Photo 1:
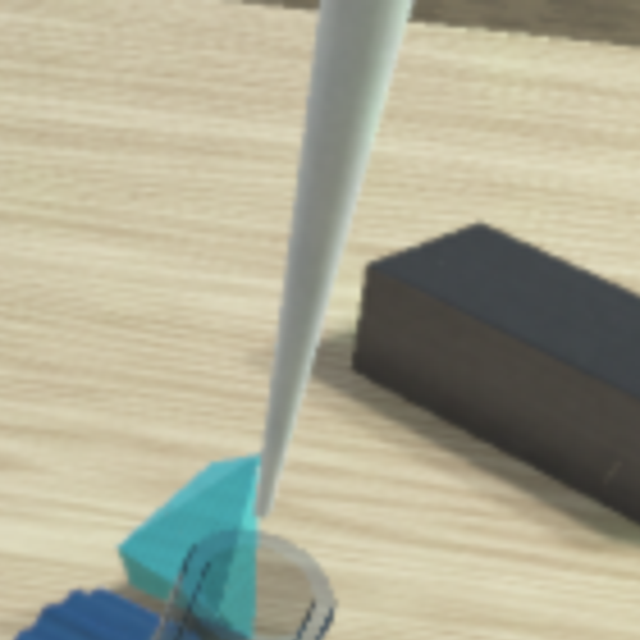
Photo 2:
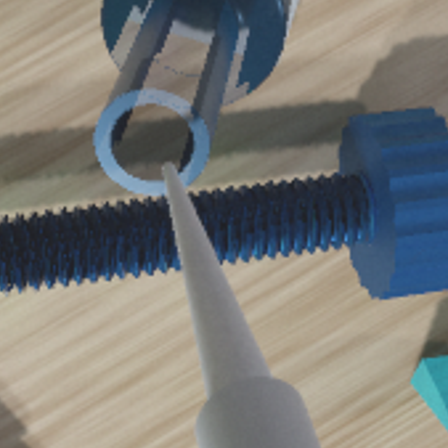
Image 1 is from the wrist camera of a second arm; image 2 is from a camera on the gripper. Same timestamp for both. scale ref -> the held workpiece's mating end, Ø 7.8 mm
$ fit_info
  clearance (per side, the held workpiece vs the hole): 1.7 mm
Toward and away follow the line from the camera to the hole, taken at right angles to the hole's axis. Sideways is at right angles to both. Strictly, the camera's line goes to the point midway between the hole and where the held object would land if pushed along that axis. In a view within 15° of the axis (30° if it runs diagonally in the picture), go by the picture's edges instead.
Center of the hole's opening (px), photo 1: (258, 590)
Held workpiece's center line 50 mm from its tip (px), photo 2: (247, 412)
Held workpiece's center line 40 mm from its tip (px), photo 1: (353, 60)

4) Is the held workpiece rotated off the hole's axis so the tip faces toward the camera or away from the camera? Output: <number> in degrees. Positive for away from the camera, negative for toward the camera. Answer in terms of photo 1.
-15

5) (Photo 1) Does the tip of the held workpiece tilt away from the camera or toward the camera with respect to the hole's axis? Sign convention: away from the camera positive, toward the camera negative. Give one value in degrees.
-15

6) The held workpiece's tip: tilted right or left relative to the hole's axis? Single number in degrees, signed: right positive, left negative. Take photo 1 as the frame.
11

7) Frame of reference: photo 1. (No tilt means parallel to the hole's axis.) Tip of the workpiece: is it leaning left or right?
Right.
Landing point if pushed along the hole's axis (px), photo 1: (238, 568)
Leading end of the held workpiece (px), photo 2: (168, 167)
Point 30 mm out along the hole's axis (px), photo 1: (364, 350)
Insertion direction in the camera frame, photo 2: [-0.07, -0.37, 0.93]
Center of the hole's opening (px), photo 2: (152, 143)
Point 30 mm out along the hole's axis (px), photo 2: (120, 235)
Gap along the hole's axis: 7.6 mm
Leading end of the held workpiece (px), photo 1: (261, 513)

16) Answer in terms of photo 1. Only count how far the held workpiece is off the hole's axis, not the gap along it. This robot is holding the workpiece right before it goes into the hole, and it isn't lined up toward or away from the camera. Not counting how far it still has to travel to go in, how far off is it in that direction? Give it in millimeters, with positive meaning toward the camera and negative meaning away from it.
-1.5 mm

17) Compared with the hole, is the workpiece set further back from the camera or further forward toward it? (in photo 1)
Further back
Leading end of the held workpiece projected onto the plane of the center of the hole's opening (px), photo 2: (174, 146)
